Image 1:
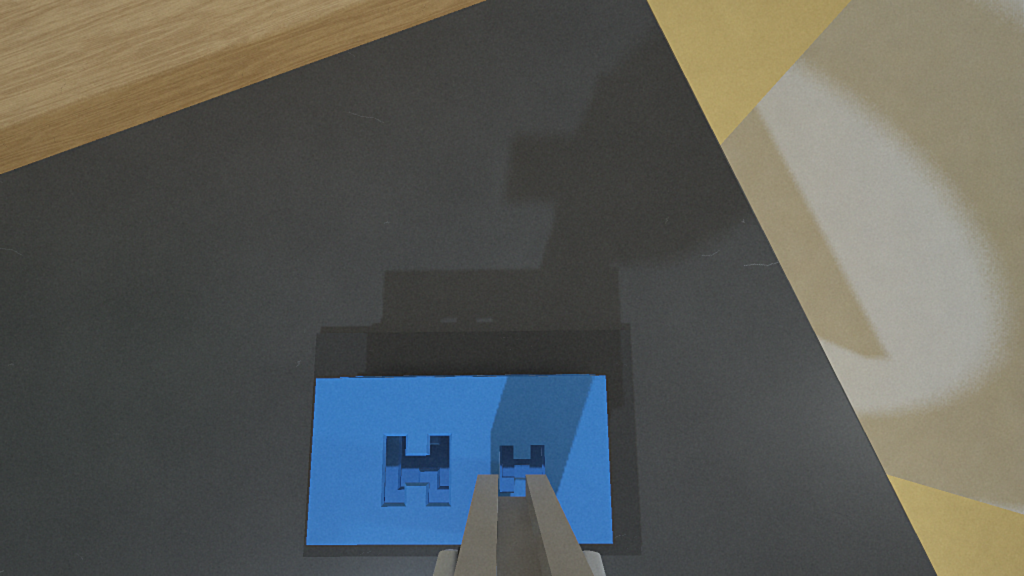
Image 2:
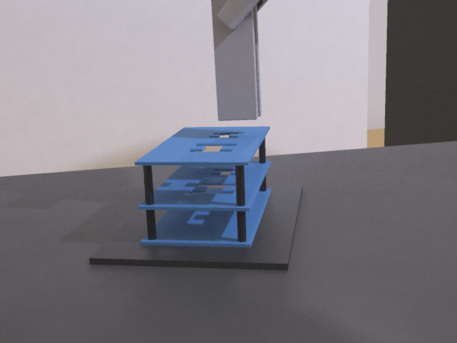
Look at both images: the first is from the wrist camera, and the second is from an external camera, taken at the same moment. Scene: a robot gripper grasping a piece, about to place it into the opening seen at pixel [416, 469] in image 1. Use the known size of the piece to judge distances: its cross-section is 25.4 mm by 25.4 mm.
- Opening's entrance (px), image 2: [212, 147]
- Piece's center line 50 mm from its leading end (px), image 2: [236, 41]
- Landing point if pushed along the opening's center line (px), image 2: [241, 135]
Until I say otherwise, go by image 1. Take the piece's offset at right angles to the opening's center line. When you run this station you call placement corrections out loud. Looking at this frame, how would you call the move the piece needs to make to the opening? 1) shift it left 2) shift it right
1
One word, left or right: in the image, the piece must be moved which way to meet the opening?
left
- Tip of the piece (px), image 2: [240, 118]
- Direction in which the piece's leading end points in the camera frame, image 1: [-0.02, 0.19, 0.98]
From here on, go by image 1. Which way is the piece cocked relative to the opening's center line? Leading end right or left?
Left
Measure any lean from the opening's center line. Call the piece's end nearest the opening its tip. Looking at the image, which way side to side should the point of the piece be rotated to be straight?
Right
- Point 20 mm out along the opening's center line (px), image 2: [211, 114]
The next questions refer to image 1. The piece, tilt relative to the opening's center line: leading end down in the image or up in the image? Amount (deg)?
Down, 1°
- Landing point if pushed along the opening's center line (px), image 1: [512, 501]
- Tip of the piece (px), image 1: [511, 510]
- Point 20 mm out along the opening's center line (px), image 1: [404, 481]
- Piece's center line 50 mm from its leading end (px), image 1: [516, 563]
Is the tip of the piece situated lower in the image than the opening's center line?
Yes
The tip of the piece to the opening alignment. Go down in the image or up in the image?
Up
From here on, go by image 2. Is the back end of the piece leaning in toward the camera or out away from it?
away
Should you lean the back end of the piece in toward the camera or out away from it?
toward
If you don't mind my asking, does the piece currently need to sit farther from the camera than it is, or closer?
closer
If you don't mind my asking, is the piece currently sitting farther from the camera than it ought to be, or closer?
farther
